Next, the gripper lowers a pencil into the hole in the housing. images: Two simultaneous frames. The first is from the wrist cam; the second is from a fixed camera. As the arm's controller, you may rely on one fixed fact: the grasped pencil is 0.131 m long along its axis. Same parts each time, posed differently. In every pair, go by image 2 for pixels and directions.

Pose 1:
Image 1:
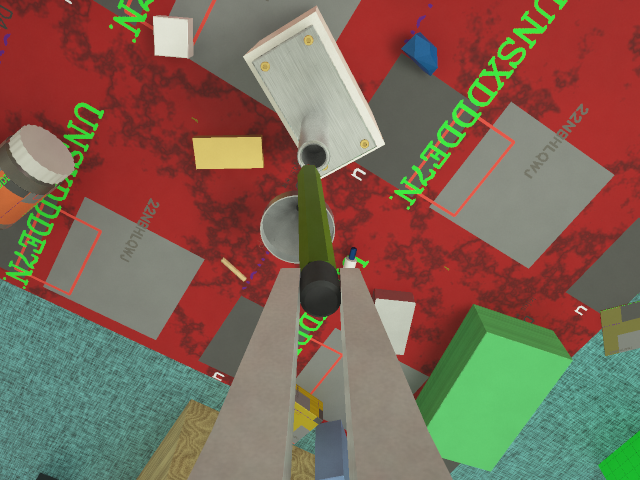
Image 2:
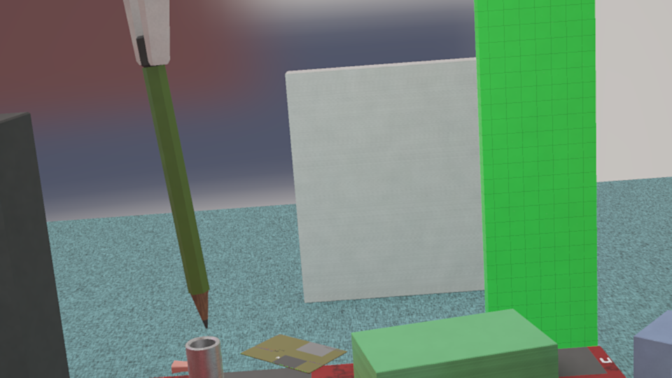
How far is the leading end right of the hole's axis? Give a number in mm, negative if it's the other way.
2
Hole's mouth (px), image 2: (202, 342)
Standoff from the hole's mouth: 7 mm

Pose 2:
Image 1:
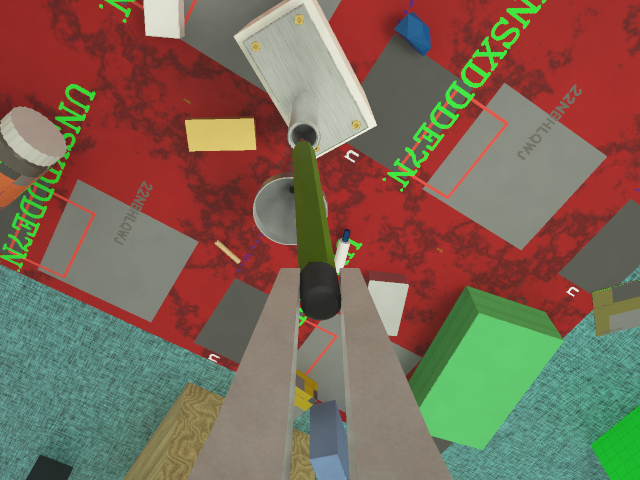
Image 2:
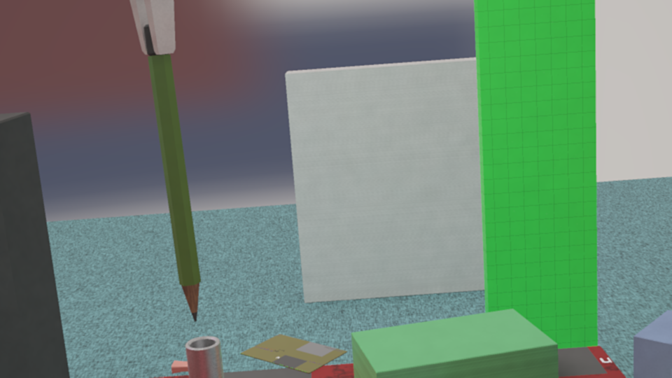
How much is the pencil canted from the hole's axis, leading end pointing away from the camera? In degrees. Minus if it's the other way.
-3
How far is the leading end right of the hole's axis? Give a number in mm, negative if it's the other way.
-2
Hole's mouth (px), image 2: (202, 342)
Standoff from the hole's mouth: 11 mm
